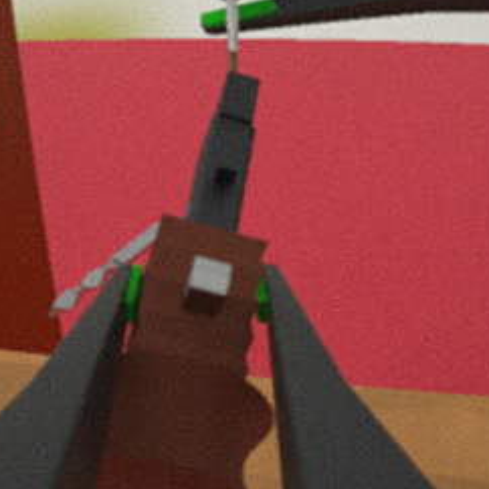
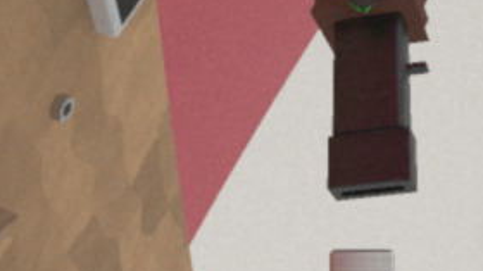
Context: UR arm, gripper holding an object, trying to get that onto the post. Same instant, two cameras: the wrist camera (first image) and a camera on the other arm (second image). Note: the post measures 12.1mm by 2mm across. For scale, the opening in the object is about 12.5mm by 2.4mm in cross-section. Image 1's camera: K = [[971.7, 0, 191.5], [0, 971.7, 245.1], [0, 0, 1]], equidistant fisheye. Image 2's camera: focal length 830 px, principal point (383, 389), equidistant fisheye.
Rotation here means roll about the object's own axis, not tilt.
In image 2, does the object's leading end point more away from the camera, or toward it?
Toward
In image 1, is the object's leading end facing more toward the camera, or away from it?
Away
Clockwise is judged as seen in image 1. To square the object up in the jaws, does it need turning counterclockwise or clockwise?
Counterclockwise
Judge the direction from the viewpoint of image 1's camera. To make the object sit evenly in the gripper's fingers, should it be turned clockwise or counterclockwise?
Counterclockwise
